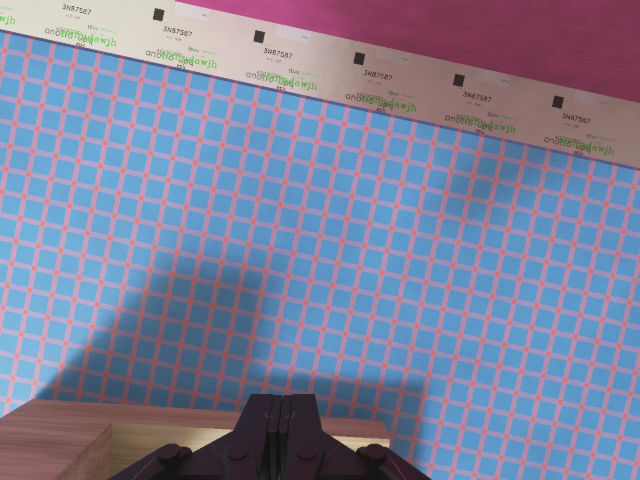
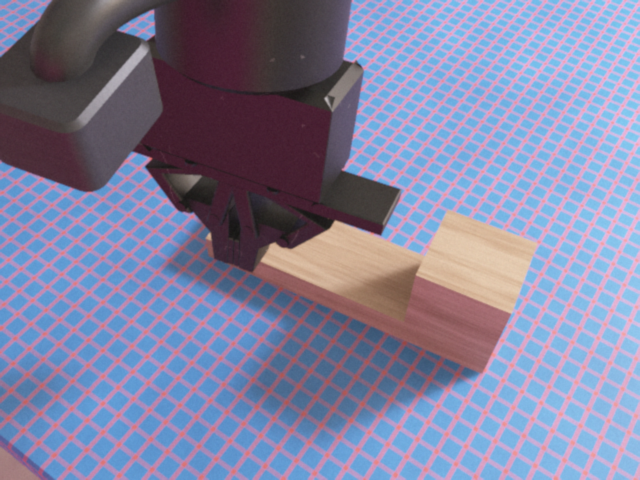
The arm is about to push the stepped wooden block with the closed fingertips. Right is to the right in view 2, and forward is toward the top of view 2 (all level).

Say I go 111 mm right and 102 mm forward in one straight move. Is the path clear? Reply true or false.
true
